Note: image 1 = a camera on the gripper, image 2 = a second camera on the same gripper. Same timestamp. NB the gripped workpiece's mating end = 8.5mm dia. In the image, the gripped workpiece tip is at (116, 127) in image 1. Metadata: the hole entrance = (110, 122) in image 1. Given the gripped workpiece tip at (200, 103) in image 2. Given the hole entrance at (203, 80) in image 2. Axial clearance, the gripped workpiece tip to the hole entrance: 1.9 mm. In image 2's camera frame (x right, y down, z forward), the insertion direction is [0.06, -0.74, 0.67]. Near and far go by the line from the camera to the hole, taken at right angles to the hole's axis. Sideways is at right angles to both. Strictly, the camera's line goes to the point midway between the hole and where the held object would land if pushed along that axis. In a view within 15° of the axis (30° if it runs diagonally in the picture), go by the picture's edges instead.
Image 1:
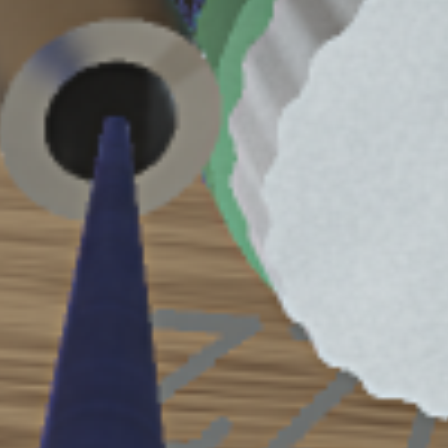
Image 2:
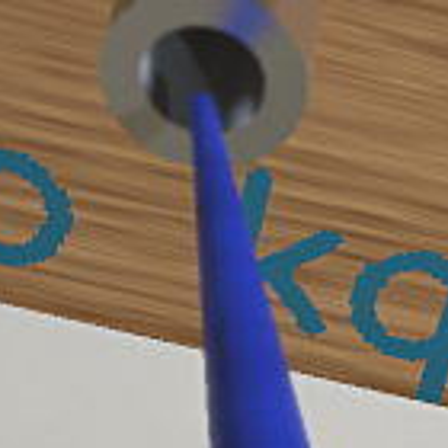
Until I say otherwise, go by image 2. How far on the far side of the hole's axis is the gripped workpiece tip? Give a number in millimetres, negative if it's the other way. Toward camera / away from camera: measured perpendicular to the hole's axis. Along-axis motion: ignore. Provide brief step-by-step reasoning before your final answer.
Image 2: tip at (200, 103), hole at (203, 80)
Image 1: tip at (116, 127), hole at (110, 122)
Let g be the gap along the axis, d the offset away from image 2's camera, and s the offset to the right in image 2
s ≈ 0.2 mm
In image 2 it looks 1.6 mm out along the axis: 0.56 g + 0.83 d = 1.6
In image 1 it looks 0.4 mm out along the axis: 0.49 g - 0.73 d - 0.47 s = 0.4
Solving: g = 1.9 mm, d = 0.6 mm
Answer: 0.6
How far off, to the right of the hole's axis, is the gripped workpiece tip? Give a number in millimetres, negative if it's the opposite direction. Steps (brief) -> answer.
Tip at (200, 103), hole at (203, 80)
Gap along the axis ≈ 1.9 mm
Pushed straight in, it lands at (204, 88)
Its miss has a component of 2.2 px to the right
Scale that way ≈ 13.87 px/mm
Offset = 2.2 / 13.87 = 0.2 mm
Answer: 0.2
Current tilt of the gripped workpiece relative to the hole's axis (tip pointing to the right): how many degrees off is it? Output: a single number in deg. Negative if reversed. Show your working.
Tip at (200, 103)
30 mm back along its center line: (247, 378)
If it were straight, that would be at (144, 369)
The difference has a component of 102.8 px to the right
At about 15.49 px/mm, that's 102.8 / 15.49 = 6.6 mm
Its rear end leans asin(6.6 / 30) = 13° that way, so its tip points to the left
Answer: -13
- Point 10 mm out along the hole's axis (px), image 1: (142, 192)
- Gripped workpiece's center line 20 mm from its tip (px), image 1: (110, 271)
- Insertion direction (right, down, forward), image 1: [-0.14, -0.47, 0.87]
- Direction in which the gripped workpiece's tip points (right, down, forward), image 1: [0.08, -0.45, 0.89]
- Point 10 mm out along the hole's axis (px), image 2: (186, 161)
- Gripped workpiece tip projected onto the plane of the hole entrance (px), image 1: (110, 114)
